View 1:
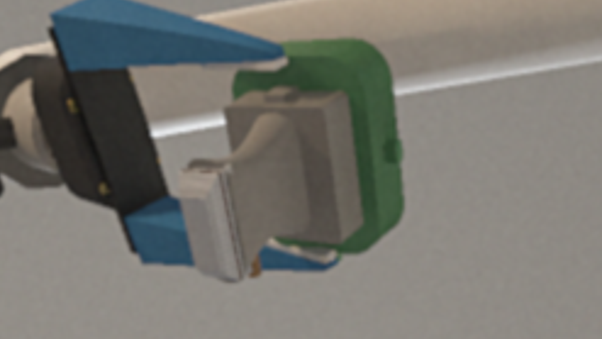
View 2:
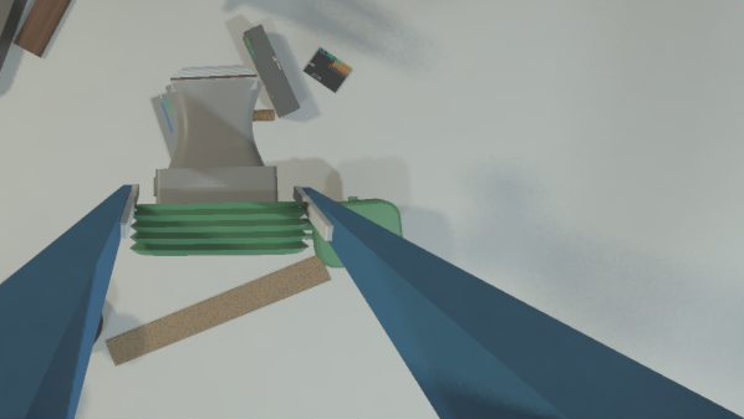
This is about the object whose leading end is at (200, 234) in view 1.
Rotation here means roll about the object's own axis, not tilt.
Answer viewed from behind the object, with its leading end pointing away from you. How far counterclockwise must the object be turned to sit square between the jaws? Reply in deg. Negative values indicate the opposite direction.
-6
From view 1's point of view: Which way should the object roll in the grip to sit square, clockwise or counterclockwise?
counterclockwise
